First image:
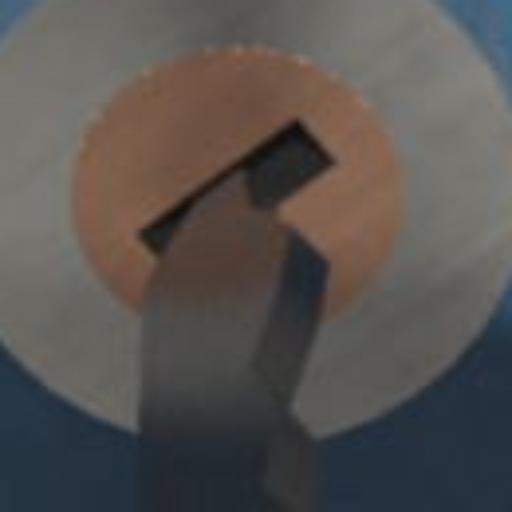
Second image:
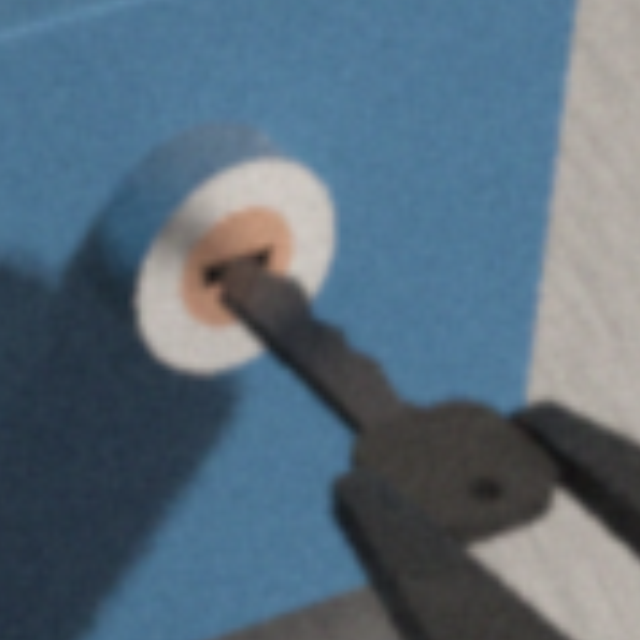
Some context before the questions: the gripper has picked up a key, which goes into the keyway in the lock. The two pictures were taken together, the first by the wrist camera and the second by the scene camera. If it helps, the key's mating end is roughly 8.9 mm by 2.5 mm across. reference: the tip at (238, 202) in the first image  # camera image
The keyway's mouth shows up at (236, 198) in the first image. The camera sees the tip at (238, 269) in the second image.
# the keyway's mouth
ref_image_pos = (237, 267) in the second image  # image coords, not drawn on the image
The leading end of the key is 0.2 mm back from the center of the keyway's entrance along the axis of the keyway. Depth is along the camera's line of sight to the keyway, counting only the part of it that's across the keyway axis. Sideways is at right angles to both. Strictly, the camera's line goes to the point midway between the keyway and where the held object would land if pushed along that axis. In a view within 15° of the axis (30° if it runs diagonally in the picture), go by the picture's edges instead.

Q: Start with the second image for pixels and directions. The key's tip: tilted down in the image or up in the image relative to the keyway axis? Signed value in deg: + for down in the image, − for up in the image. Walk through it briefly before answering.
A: Tip at (238, 269)
50 mm back along its center line: (498, 518)
If it were straight, that would be at (505, 500)
The difference has a component of 17.7 px down in the image
At about 9.86 px/mm, that's 17.7 / 9.86 = 1.8 mm
Its back end leans asin(1.8 / 50) = 2° that way, so its tip points up in the image
Final answer: -2
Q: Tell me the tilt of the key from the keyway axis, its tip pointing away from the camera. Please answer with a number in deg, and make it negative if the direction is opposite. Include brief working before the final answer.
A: Tip at (238, 269)
50 mm back along its center line: (498, 518)
If it were straight, that would be at (505, 500)
The difference has a component of 6.9 px away from the camera
At about 6.08 px/mm, that's 6.9 / 6.08 = 1.1 mm
Its back end leans asin(1.1 / 50) = 1° that way, so its tip points towards the camera
Final answer: -1
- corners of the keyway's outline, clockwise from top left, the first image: (134, 233), (296, 115), (338, 162), (176, 279)
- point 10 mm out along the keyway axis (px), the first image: (235, 342)
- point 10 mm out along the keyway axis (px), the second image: (287, 310)
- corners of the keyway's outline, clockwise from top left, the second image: (202, 266), (273, 244), (271, 268), (201, 289)
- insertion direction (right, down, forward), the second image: [-0.51, -0.57, 0.65]
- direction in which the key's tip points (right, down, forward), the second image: [-0.50, -0.60, 0.62]
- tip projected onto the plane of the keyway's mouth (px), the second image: (237, 268)
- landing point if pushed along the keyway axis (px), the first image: (238, 199)
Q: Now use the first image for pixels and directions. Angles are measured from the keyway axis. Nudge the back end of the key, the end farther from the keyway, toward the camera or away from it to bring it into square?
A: Toward the camera
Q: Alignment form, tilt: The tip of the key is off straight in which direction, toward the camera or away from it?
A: The tip is off straight by 2° toward the camera.
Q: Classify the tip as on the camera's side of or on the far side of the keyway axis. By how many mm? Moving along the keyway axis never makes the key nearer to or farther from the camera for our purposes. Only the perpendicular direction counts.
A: far side, 0.1 mm
